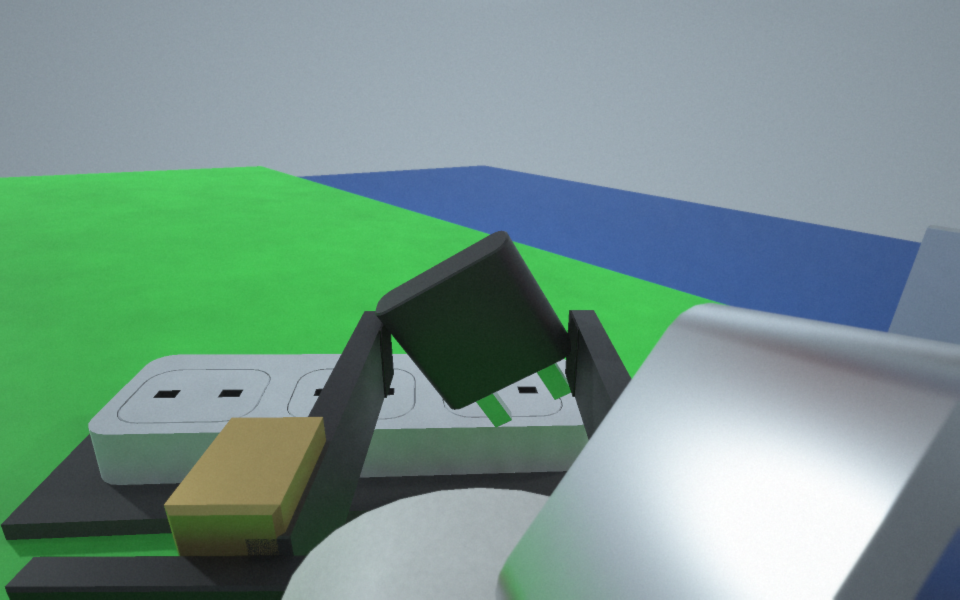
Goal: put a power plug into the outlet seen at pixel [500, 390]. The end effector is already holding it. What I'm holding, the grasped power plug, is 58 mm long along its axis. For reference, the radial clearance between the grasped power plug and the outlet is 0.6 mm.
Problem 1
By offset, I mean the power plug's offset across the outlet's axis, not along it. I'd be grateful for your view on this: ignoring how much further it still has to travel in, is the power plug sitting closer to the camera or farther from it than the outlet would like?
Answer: closer
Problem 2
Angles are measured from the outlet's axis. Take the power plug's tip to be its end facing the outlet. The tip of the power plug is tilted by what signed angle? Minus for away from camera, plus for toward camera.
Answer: -12.4°
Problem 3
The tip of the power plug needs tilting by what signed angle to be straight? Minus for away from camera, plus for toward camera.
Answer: +12.4°
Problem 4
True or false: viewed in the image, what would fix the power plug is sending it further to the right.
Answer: False
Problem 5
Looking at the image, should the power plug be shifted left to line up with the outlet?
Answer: Yes
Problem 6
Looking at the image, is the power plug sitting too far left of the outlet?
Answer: No
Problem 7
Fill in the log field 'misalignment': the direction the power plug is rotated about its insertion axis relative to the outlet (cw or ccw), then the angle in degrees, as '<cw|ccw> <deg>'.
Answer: cw 6.3
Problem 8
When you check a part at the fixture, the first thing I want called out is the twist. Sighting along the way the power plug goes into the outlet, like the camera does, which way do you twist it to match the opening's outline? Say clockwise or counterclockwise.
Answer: counterclockwise
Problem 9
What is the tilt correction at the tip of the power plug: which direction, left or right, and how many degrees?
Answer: Left, 32.4°
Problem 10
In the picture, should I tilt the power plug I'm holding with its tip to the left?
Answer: Yes
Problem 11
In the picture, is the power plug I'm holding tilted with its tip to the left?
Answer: No
